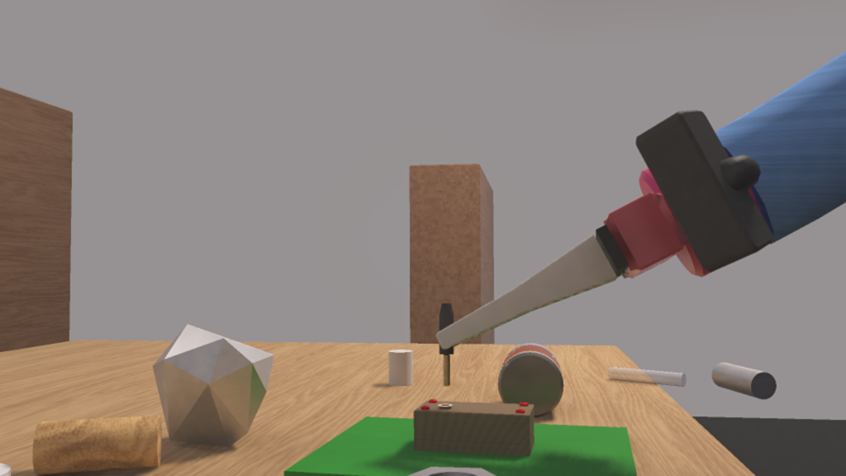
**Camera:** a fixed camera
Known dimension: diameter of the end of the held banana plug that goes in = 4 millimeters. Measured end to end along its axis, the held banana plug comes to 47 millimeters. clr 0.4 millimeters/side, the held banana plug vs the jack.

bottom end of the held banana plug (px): [446, 385]
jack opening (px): [445, 405]
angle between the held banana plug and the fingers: 63 degrees
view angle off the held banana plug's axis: 85 degrees
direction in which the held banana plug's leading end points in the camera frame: [0.00, 0.99, -0.10]
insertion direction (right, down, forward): [0.00, 1.00, -0.04]
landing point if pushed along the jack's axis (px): [446, 405]
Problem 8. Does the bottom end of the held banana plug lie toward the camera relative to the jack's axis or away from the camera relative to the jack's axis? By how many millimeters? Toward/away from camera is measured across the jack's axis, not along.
Hard to tell from this view: somewhere between 8.0 mm toward and 5.0 mm away. I'd look again from closer, or from another side.
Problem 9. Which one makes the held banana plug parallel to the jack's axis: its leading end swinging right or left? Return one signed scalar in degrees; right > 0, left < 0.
0
